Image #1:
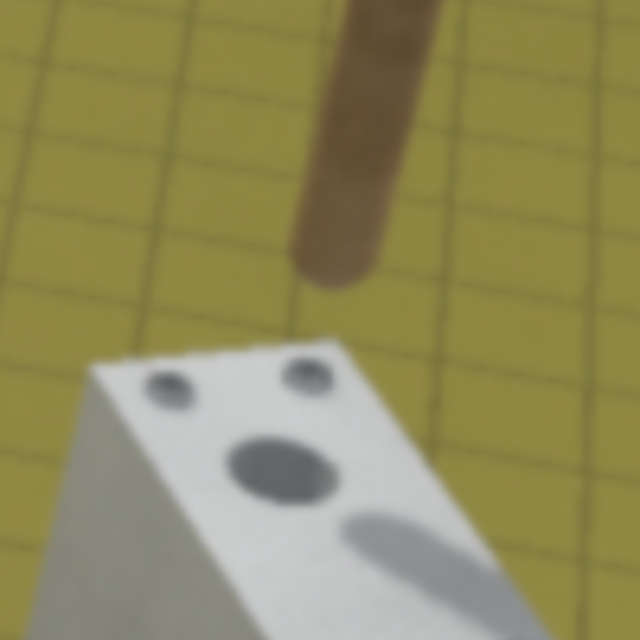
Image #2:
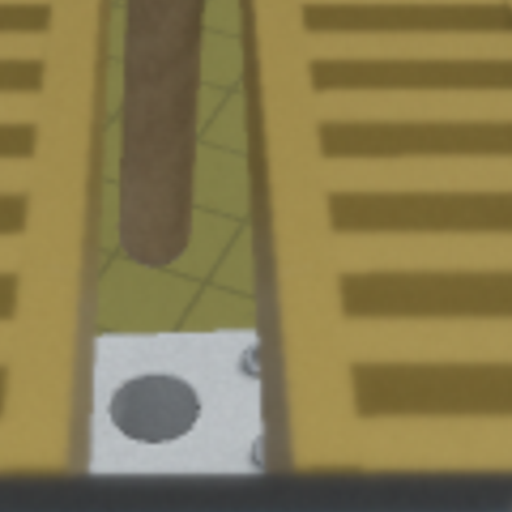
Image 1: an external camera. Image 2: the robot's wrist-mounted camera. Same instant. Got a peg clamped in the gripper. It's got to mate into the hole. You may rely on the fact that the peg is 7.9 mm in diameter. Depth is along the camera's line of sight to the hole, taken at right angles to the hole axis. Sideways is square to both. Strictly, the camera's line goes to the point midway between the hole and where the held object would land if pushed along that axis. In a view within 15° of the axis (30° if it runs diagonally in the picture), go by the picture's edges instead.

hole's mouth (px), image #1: (283, 470)
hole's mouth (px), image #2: (154, 406)
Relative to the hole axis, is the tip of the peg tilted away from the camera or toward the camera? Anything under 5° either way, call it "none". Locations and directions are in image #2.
none
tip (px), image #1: (325, 282)
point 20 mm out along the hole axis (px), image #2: (154, 270)
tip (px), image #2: (153, 257)
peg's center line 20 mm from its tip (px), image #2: (160, 106)
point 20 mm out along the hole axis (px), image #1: (333, 290)
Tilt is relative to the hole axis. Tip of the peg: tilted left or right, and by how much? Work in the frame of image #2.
Left by 2°
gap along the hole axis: 21.0 mm
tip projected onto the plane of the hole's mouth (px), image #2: (154, 399)
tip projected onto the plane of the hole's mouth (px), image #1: (272, 471)
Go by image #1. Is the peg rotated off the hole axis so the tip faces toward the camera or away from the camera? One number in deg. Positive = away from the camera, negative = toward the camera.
-2
